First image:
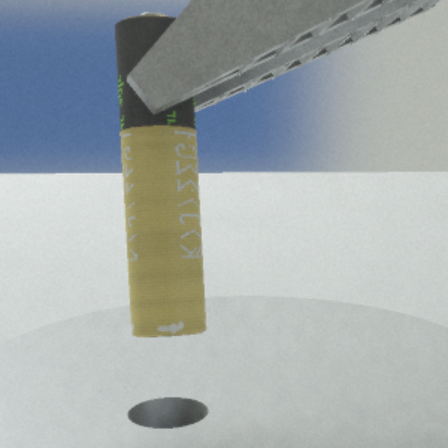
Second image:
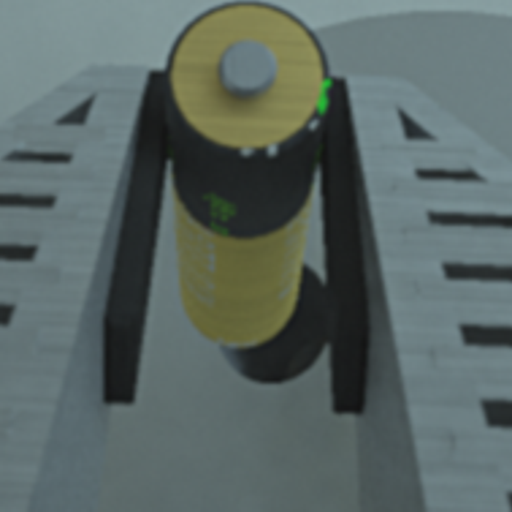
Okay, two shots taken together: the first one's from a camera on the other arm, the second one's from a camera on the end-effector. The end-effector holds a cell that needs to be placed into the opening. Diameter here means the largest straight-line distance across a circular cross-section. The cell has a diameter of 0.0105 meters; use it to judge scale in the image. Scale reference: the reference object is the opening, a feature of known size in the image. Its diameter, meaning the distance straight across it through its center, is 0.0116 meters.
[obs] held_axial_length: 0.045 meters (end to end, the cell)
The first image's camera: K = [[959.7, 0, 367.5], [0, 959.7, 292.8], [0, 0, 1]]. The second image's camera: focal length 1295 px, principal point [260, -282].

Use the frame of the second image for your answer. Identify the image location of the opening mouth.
[273, 317]
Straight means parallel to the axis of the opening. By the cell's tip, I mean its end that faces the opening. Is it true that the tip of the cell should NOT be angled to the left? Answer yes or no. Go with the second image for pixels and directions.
yes
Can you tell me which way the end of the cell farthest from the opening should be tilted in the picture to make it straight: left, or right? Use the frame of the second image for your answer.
Left
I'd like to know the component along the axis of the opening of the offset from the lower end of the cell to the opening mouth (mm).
12.0 mm
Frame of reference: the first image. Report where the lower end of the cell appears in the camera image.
[169, 334]
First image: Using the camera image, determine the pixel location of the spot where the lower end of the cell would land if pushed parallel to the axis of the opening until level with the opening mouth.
[171, 412]
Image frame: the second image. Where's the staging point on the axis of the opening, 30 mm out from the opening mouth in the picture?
[185, 208]
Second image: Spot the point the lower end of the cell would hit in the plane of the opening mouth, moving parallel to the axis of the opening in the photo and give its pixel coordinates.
[270, 323]
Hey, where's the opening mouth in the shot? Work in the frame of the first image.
[168, 412]
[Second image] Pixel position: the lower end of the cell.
[238, 284]
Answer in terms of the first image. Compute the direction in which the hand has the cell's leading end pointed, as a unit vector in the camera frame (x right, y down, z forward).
[0.05, 1.00, 0.02]
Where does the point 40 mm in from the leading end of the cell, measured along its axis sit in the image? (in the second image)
[246, 100]
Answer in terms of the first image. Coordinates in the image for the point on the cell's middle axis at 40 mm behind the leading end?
[154, 52]
